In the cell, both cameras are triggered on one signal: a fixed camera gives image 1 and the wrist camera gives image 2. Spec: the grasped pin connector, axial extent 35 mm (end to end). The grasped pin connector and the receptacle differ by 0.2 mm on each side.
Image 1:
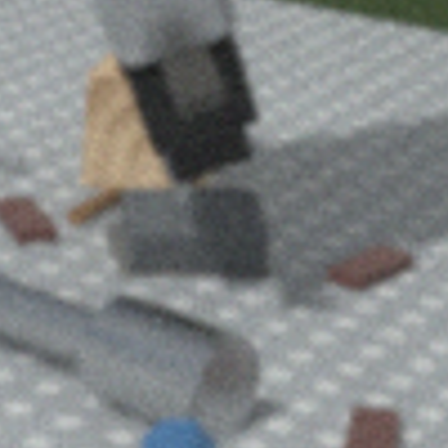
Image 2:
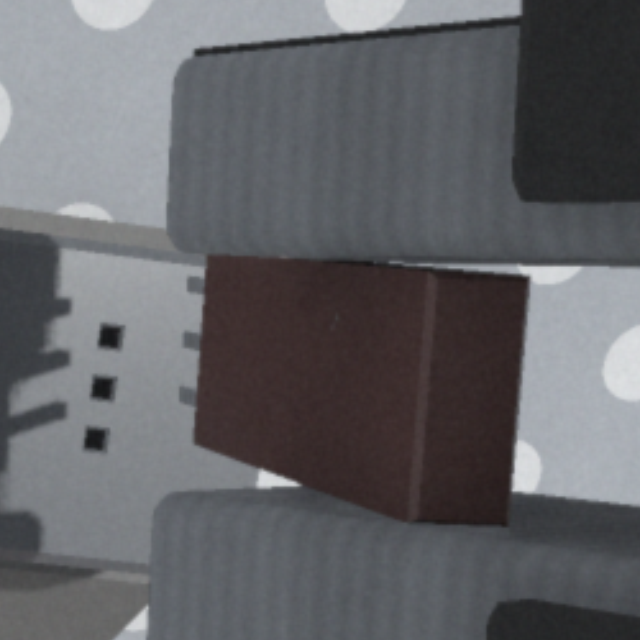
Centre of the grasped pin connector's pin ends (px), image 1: (177,195)
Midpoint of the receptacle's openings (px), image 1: (176,212)
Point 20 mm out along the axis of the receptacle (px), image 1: (183,150)
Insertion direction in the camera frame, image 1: [-0.12, 0.82, 0.56]
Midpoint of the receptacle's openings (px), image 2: (103,388)
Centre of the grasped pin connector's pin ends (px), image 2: (191,339)
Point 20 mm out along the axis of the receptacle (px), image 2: (283,419)
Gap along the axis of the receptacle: 8.0 mm
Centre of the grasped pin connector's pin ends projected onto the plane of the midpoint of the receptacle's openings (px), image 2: (125,331)
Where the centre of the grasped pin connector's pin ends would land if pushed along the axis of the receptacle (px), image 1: (174,220)
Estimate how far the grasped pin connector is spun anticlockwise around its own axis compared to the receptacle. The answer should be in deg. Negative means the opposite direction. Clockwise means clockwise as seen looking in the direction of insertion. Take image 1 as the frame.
+5
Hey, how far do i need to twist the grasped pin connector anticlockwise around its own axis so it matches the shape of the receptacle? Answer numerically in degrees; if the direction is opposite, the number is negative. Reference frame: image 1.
-5
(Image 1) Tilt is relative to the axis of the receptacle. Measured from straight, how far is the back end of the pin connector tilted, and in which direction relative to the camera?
5°, away from the camera
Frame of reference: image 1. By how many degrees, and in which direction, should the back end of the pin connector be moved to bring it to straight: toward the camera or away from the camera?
5°, toward the camera
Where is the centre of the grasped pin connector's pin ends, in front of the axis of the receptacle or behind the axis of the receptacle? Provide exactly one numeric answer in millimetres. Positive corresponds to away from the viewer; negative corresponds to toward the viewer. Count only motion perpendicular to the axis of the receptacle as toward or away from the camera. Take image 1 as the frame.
-4.1
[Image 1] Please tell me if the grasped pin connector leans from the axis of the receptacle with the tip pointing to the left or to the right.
Left
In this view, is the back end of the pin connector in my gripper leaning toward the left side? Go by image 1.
No
